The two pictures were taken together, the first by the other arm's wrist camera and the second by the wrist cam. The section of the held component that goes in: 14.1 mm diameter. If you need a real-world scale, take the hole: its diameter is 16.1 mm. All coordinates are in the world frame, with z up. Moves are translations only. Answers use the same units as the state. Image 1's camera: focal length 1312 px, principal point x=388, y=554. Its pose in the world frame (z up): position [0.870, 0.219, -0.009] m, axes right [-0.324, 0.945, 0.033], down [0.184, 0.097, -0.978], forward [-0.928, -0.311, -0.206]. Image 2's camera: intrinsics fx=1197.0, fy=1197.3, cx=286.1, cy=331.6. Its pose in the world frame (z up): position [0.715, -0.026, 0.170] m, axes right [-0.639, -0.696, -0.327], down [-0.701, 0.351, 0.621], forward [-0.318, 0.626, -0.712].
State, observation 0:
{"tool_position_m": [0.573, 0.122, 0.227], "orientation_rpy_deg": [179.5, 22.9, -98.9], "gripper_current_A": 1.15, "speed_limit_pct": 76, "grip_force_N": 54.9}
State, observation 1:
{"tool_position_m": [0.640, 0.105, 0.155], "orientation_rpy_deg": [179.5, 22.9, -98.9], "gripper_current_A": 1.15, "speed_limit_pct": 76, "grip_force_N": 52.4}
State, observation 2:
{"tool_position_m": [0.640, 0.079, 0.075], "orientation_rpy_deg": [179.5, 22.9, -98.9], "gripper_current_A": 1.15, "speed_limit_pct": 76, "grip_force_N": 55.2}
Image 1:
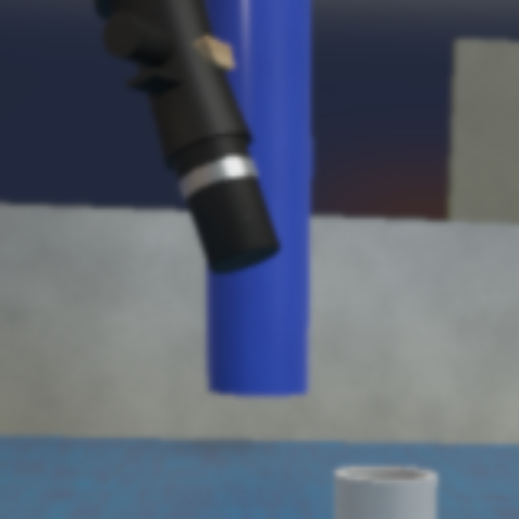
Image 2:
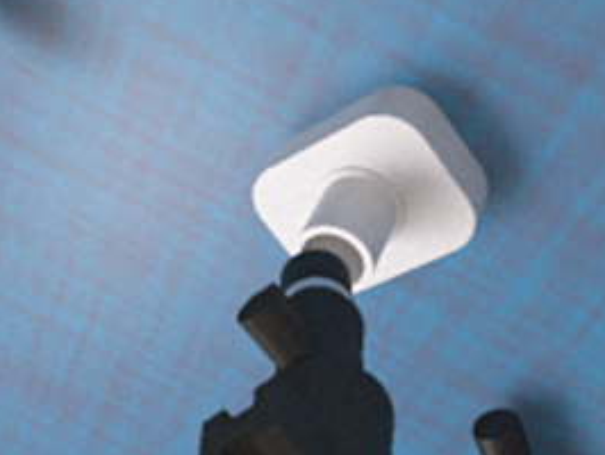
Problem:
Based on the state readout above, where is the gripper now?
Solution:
[0.640, 0.079, 0.075]

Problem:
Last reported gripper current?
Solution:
1.15 A

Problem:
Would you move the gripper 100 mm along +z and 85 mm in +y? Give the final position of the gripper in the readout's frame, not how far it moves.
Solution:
[0.640, 0.164, 0.175]

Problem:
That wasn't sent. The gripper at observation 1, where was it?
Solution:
[0.640, 0.105, 0.155]
